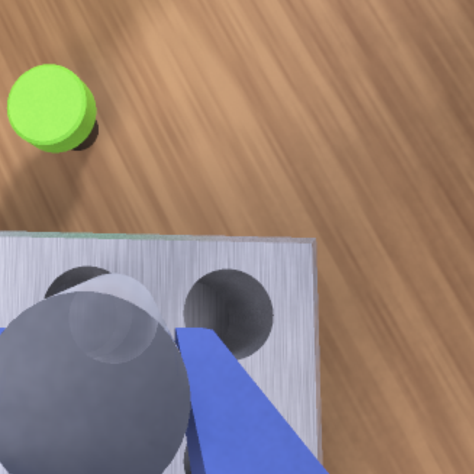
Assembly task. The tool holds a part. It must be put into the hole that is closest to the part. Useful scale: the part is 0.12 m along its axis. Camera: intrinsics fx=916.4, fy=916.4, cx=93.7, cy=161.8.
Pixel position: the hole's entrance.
(87, 311)
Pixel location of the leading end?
(113, 318)
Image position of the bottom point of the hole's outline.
(87, 358)
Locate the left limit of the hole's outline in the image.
(41, 311)
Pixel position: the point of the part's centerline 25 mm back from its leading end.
(110, 325)
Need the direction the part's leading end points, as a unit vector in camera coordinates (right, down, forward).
[0.04, 0.11, 0.99]
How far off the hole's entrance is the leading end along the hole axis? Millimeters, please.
Unclear from nearly end-on: roughly 0 to 19 mm. A side view would help.
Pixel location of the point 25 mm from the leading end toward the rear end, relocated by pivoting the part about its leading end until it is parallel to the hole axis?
(121, 315)
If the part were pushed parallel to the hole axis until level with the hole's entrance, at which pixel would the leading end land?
(113, 318)
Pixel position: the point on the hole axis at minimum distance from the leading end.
(87, 311)
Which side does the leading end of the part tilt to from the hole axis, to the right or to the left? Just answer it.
right
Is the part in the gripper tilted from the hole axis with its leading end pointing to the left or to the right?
right
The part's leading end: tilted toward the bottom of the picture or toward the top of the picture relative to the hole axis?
up
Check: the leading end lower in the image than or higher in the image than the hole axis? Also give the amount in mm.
lower, 1.4 mm
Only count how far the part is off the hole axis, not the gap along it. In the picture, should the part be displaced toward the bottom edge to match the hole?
No
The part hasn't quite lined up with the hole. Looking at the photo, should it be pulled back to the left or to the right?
It should be pulled back to the left.
